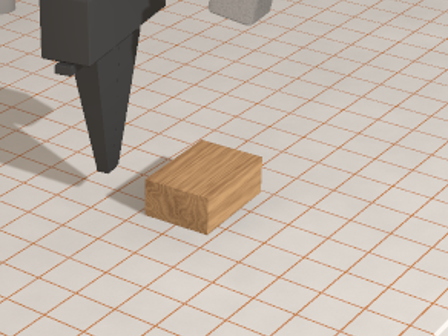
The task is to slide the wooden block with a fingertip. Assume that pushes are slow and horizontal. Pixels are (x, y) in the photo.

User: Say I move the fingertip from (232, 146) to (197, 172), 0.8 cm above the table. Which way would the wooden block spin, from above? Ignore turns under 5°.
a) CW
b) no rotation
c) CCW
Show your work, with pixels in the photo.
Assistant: In the photo, it goes mostly left.
The center of mass is at (204, 185). Projected to the push's height, it's at (204, 191).
The push's line passes above the center of mass.
Pushing left, above the center of mass, turns it counterclockwise.
Answer: c
